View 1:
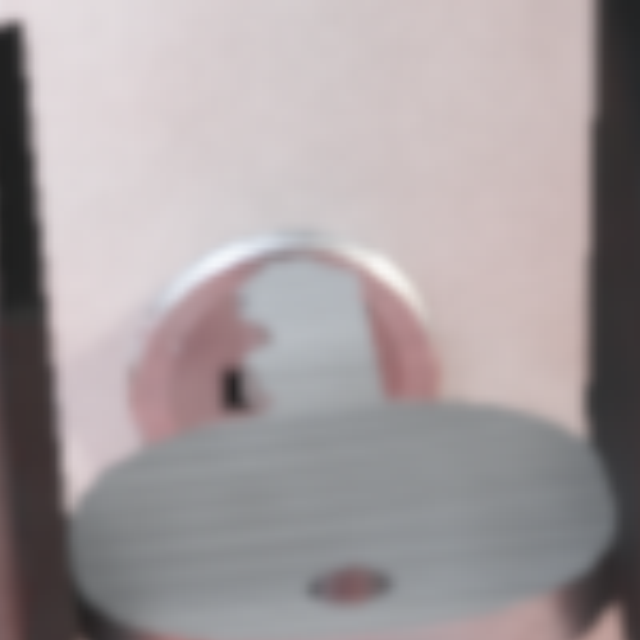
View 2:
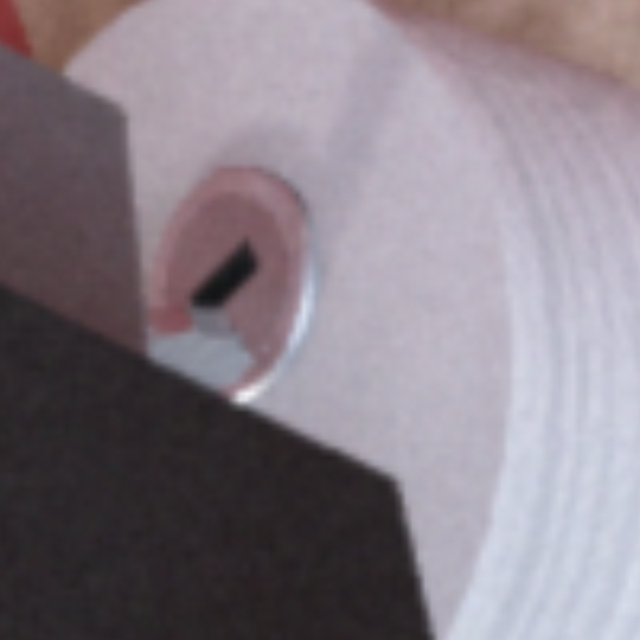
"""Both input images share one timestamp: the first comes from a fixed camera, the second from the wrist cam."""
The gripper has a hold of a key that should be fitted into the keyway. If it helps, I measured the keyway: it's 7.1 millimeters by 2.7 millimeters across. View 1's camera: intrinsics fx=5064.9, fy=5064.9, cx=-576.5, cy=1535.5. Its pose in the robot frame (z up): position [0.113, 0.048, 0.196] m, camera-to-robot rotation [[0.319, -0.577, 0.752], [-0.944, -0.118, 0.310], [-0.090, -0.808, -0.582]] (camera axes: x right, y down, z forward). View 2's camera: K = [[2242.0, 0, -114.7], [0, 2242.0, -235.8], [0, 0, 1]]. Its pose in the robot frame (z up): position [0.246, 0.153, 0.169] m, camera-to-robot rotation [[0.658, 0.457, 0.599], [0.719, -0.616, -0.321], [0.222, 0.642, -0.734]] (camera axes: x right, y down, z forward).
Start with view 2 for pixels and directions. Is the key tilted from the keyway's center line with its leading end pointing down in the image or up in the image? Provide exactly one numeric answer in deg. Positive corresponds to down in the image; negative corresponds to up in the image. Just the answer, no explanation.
0
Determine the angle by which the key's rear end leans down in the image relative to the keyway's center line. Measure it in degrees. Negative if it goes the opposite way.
0
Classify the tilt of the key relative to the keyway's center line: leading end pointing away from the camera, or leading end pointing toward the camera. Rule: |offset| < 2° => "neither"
neither
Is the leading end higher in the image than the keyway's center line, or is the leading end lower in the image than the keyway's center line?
Lower
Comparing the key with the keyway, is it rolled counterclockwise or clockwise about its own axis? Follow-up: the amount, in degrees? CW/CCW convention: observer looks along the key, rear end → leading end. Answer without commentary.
Counterclockwise, 4°
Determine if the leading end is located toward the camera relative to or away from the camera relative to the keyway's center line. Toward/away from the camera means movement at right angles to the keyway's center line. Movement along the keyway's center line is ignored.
Toward
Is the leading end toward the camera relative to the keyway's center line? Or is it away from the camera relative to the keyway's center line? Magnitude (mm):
Toward, 4.6 mm
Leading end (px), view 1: (290, 282)
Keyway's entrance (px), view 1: (285, 387)
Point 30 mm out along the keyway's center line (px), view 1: (327, 629)
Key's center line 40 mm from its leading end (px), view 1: (350, 609)
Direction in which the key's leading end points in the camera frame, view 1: [0.07, -0.59, 0.81]
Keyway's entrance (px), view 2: (224, 282)
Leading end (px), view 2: (237, 358)
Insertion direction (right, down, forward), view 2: [0.82, 0.28, 0.50]
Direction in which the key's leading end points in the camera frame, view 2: [0.82, 0.28, 0.50]
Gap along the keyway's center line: 1.7 mm
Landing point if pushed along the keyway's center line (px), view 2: (255, 362)
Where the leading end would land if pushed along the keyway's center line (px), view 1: (288, 270)
